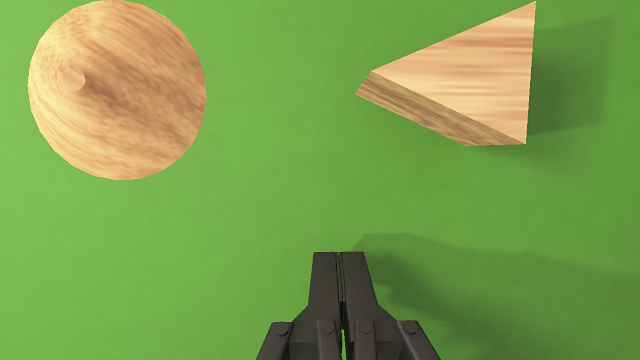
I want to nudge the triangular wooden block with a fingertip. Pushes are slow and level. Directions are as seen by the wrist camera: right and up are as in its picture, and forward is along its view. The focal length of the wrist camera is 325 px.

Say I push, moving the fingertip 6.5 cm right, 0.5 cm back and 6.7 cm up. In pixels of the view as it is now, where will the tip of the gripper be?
(490, 112)

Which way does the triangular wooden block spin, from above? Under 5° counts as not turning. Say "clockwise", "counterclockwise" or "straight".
counterclockwise
